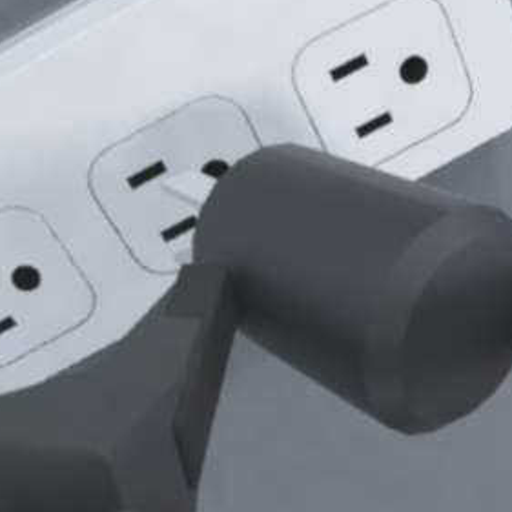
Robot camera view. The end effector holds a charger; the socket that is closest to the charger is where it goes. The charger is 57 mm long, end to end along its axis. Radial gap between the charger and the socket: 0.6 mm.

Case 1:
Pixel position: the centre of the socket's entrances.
(187, 189)

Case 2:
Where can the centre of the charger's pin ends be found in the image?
(209, 206)

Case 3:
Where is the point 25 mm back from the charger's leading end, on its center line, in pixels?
(300, 250)

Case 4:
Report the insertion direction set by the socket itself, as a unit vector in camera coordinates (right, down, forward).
[-0.35, -0.40, 0.85]

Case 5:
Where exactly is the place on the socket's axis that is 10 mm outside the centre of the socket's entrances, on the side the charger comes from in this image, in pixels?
(195, 213)

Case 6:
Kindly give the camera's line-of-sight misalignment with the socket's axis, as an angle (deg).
26

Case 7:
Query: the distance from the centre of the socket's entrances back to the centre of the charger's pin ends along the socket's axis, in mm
14.8

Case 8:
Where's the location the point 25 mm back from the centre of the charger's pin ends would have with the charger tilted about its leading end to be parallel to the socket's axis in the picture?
(236, 284)

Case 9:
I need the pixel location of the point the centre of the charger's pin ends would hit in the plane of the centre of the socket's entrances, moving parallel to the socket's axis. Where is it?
(197, 170)

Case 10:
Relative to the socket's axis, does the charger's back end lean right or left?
right

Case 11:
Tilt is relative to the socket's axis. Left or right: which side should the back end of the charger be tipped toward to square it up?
Left

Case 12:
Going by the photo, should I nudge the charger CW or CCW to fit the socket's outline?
Nudge it 20° CCW.

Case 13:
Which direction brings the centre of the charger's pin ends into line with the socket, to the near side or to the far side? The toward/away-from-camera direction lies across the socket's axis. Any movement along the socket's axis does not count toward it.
far side

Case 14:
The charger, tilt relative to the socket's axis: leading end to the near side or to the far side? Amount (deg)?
1 degree to the far side
